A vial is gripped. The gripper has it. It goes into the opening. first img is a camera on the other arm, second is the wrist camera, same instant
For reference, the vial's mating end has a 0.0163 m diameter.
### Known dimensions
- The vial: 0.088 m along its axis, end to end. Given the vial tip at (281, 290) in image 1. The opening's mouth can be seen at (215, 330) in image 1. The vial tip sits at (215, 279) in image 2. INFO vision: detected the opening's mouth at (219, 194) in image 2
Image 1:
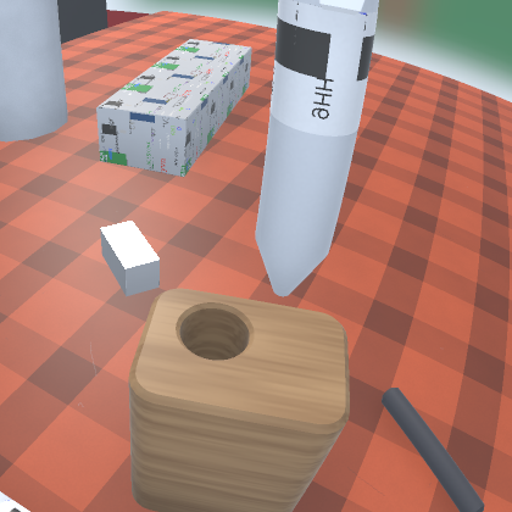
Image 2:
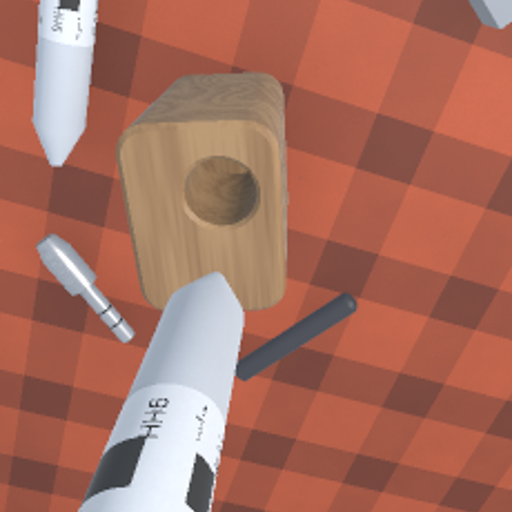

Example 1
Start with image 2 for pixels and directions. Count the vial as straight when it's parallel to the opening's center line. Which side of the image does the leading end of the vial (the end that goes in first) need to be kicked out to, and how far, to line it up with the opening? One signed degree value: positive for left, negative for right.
2°
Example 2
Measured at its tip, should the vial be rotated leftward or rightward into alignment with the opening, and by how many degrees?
Leftward, 2°
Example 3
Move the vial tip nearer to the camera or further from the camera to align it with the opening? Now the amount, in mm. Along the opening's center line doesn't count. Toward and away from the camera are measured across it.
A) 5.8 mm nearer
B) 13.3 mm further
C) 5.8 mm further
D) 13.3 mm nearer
D
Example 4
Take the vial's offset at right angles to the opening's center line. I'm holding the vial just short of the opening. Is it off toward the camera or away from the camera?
It's off away from the camera.
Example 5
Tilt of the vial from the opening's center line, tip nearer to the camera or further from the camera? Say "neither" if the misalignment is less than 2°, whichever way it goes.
neither
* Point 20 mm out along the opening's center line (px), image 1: (223, 270)
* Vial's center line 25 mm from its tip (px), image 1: (300, 199)
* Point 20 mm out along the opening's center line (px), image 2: (208, 231)
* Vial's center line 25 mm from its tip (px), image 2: (195, 349)
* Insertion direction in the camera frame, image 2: [0.00, -0.42, 0.91]
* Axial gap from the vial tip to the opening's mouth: 17.0 mm
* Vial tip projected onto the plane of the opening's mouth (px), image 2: (224, 244)
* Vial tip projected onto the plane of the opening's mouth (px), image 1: (268, 340)
